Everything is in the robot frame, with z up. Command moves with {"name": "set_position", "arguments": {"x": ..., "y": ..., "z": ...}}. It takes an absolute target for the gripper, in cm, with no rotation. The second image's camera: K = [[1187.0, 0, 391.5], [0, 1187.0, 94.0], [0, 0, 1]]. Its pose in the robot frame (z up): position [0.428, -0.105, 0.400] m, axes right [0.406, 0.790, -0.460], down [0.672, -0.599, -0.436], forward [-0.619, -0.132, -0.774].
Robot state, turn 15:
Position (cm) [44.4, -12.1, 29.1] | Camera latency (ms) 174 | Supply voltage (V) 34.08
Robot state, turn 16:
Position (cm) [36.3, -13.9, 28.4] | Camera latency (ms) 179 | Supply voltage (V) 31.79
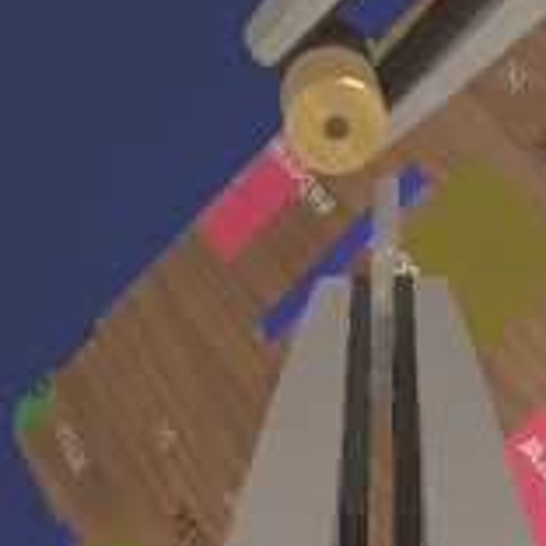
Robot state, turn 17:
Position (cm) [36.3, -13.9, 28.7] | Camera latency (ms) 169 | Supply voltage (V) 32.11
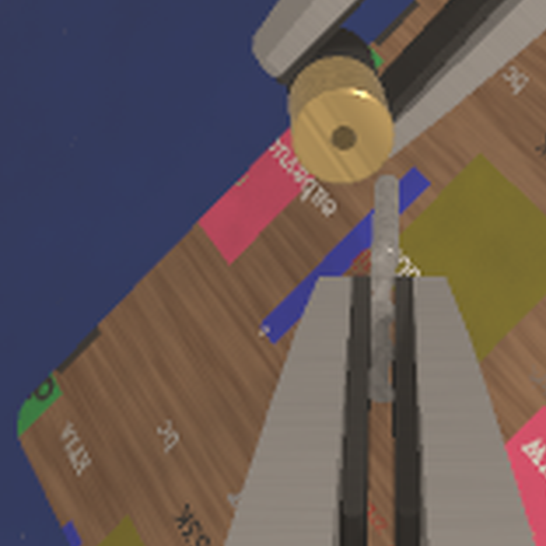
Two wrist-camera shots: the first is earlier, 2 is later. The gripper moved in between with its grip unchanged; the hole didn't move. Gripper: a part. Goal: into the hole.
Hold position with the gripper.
{"name": "set_position", "arguments": {"x": 36.3, "y": -13.9, "z": 28.7}}
